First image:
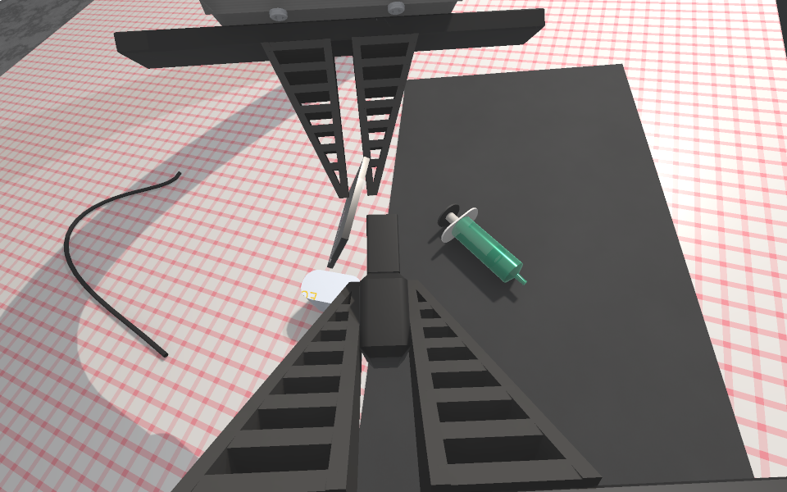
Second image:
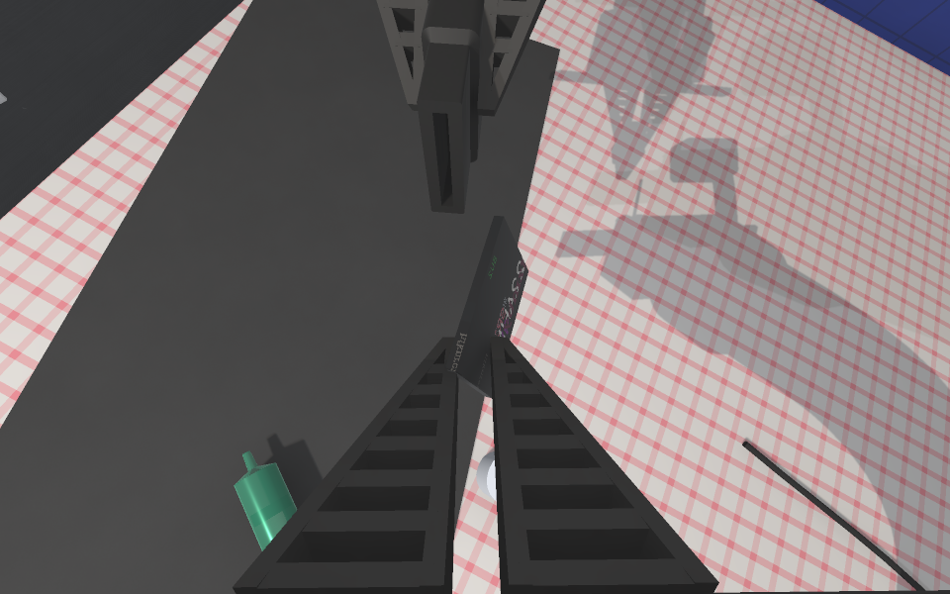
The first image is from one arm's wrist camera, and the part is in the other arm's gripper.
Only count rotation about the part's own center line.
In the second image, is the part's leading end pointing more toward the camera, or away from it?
away
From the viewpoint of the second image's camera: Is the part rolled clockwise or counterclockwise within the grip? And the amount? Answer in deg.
counterclockwise, 19 deg
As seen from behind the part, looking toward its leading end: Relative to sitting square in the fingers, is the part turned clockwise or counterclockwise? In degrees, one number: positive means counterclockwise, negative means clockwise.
19
